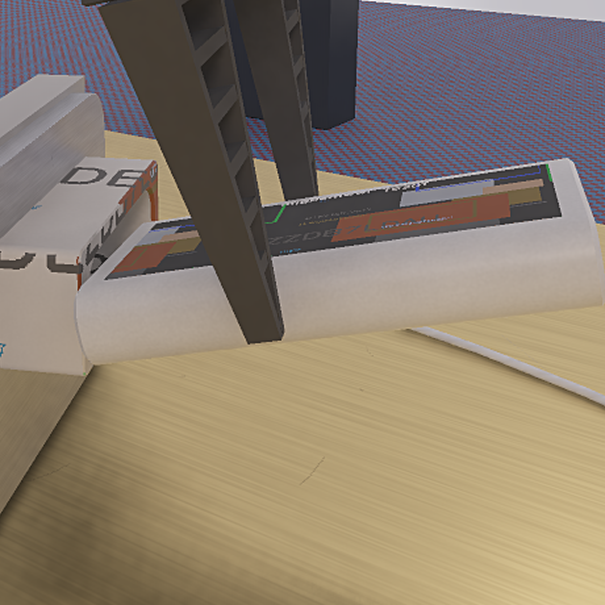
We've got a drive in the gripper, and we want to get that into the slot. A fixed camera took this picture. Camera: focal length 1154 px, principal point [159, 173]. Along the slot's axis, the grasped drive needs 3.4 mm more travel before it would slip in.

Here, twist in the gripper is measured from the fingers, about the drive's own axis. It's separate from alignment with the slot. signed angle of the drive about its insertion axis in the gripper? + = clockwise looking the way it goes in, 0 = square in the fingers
+3°

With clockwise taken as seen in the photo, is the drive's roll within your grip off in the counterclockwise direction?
No

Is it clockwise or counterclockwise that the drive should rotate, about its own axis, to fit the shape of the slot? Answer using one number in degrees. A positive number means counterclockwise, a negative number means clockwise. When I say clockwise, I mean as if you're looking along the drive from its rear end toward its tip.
3

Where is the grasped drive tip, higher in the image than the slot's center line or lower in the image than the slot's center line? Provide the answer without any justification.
Lower

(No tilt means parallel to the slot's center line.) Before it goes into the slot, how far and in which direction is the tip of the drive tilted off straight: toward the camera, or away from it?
6° away from the camera

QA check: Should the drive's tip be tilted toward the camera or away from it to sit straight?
The tip should be tilted 6° toward the camera.

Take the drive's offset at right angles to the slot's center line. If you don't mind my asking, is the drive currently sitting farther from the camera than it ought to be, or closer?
closer

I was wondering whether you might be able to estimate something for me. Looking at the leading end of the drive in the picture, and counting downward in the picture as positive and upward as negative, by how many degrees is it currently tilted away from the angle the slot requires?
+11°

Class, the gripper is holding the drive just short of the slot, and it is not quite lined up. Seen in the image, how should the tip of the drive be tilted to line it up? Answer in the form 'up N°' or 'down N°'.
up 11°

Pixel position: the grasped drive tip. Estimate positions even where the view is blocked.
[118, 288]

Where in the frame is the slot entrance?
[125, 257]

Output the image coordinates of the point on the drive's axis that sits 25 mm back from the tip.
[230, 273]

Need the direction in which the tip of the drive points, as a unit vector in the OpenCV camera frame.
[-0.94, 0.16, 0.30]

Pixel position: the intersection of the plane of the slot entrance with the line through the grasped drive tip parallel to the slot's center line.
[102, 287]

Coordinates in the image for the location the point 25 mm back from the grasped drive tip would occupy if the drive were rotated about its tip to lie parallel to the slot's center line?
[233, 297]
